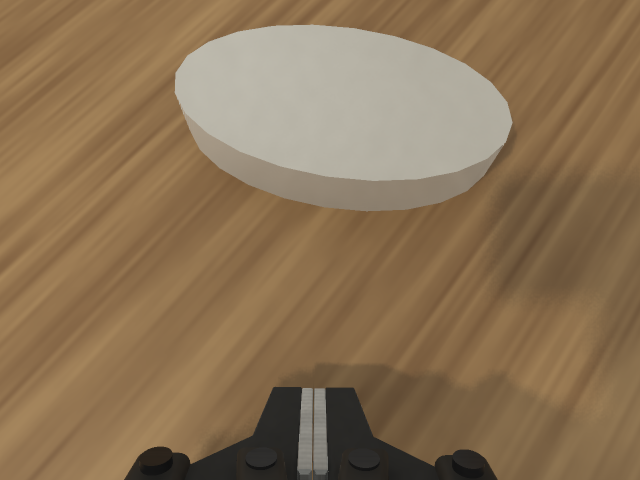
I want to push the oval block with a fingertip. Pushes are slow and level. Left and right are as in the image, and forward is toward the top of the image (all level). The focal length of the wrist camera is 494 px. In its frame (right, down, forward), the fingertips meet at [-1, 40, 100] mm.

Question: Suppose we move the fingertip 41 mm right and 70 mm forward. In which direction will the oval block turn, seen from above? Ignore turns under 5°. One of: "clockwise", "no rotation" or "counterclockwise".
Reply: counterclockwise
